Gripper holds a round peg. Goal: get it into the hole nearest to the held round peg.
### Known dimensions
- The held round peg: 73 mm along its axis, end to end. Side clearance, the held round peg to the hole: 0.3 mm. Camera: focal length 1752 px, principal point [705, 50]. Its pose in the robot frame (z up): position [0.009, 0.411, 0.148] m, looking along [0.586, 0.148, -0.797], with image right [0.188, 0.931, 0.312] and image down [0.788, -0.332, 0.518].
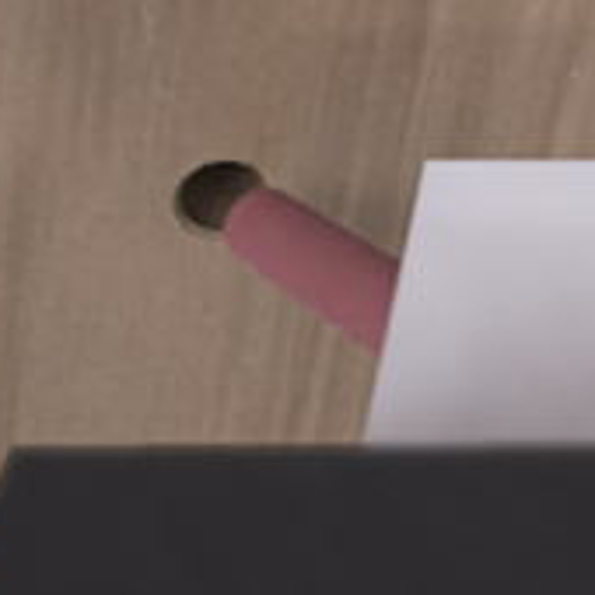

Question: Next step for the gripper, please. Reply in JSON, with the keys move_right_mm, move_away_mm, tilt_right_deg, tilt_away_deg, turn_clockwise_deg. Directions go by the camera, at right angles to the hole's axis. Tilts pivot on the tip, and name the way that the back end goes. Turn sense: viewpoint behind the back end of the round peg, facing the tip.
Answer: {"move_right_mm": -2.2, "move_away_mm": 0.6, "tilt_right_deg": -21, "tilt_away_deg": 15, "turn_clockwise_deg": 0}
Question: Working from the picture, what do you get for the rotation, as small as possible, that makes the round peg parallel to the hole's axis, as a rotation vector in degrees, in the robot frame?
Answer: [24, 10, 0]
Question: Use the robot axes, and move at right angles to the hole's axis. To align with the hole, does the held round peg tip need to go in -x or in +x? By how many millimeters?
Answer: 0.1 mm +x
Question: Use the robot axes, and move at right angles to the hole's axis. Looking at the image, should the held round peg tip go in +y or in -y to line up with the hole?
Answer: -y
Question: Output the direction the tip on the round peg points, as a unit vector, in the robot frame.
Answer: [0.16, -0.40, -0.90]
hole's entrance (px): [224, 200]
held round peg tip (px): [262, 226]
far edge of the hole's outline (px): [230, 234]
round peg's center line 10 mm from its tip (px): [332, 271]
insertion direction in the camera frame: [-0.31, -0.52, 0.80]
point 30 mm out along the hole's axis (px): [275, 517]
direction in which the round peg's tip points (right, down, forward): [-0.63, -0.21, 0.75]
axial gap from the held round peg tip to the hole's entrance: 4.5 mm
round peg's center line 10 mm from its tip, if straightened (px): [280, 322]
